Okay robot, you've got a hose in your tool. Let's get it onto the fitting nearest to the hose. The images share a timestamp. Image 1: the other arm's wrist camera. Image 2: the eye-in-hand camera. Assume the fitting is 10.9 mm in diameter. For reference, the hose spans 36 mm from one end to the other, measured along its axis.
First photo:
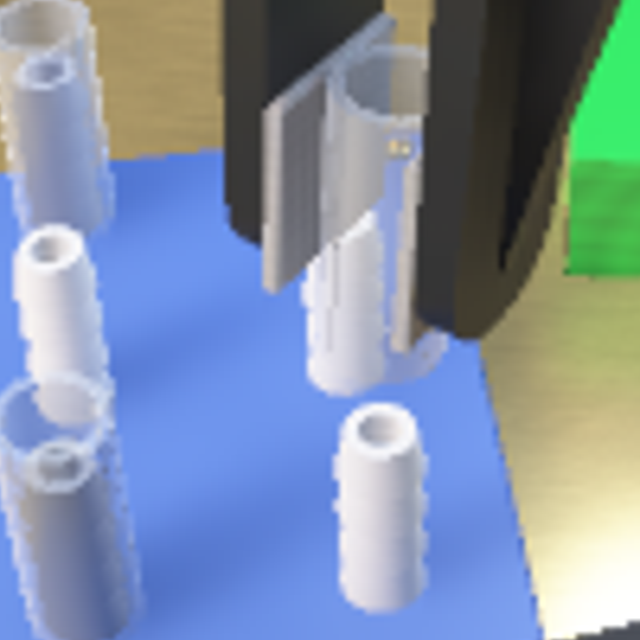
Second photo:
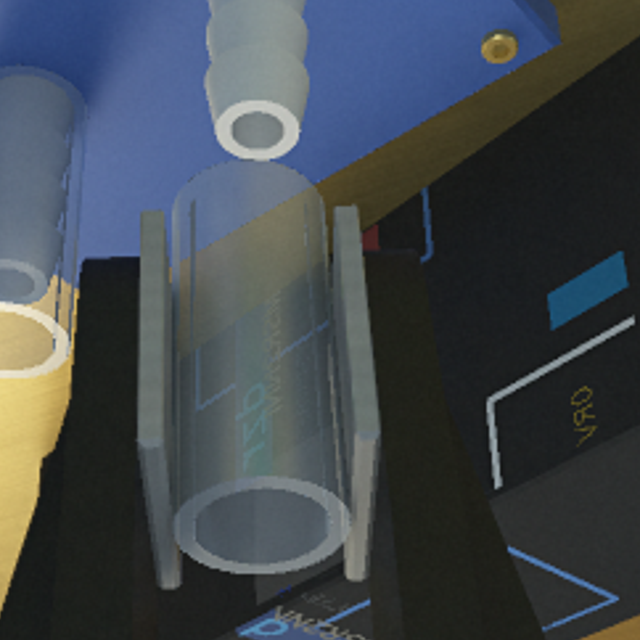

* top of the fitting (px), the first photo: x=379, y=430
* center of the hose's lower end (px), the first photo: x=379, y=343
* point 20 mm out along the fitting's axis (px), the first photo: x=376, y=307
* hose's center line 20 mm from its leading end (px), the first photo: x=389, y=205
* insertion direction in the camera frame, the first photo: [0.01, 0.64, 0.76]
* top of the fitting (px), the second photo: x=257, y=131
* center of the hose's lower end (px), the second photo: x=248, y=214
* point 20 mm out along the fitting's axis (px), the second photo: x=258, y=287
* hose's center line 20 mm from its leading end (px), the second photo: x=255, y=376
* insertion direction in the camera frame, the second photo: [-0.04, -0.86, 0.50]
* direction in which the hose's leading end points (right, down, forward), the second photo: [-0.07, -0.82, 0.57]
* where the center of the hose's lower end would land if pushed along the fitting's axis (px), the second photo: x=248, y=118
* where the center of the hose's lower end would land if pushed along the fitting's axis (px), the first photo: x=381, y=418
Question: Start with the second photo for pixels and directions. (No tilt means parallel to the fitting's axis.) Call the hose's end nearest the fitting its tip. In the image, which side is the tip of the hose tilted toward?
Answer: Left
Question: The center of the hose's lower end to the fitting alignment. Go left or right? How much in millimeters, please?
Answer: 0.9 mm right
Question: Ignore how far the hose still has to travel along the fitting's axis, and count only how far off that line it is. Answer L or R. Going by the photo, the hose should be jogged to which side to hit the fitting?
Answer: R
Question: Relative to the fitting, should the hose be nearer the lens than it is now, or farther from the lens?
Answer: Farther
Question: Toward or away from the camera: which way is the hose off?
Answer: Toward the camera
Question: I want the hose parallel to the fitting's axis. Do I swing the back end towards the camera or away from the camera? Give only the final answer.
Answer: away
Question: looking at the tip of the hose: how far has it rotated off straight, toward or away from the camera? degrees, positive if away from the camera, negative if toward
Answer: +4°
